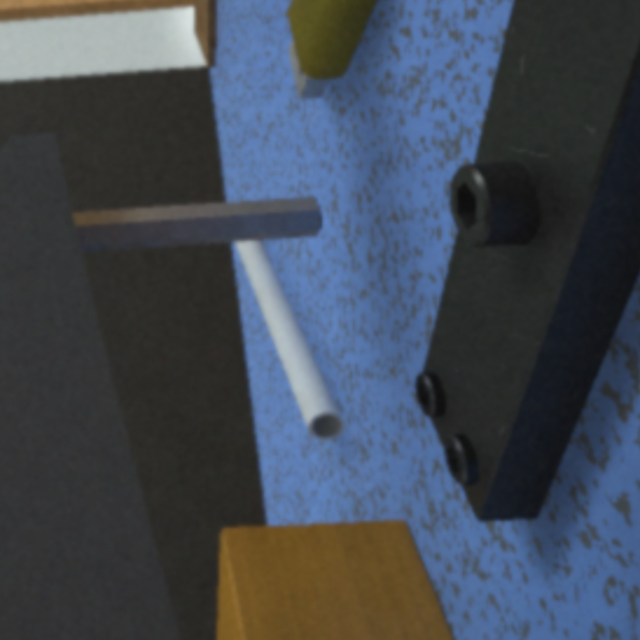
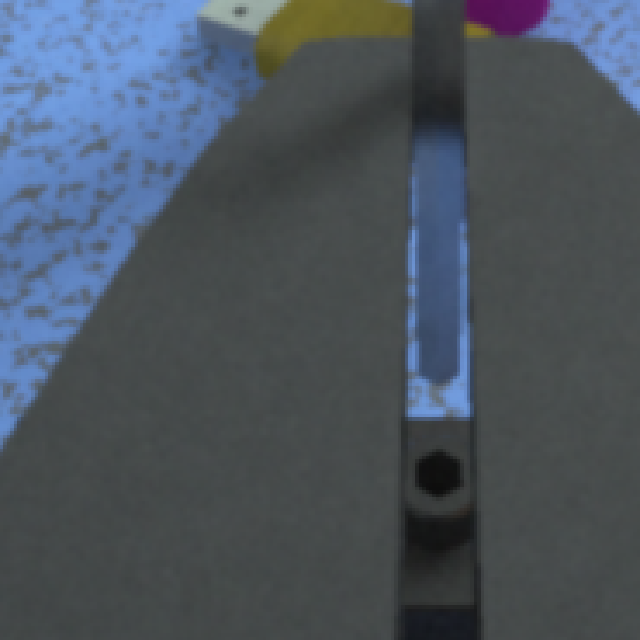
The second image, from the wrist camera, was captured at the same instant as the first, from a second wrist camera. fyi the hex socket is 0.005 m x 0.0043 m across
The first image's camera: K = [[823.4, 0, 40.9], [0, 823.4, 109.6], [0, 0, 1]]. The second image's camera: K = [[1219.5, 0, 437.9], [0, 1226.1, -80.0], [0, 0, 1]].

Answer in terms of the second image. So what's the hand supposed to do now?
It's lined up and straight, so push it straight in.

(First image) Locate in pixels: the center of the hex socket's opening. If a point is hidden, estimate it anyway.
[466, 205]

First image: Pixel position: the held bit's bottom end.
[317, 216]

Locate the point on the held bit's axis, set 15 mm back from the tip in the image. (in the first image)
[172, 226]

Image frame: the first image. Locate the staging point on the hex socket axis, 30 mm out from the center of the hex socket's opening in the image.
[173, 225]

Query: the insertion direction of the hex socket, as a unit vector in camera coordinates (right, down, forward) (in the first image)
[1.00, -0.07, -0.05]

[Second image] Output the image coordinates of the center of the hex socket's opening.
[438, 473]

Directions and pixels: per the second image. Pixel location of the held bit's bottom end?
[438, 366]

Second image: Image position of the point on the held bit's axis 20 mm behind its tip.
[438, 194]

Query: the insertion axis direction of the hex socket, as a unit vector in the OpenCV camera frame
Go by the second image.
[0.00, 0.84, 0.54]

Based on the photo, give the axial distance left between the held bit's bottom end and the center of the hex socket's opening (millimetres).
15.1

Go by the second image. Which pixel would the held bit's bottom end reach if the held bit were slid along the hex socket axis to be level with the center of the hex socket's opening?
[438, 474]

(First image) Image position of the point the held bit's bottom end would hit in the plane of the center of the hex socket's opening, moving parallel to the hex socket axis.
[466, 206]
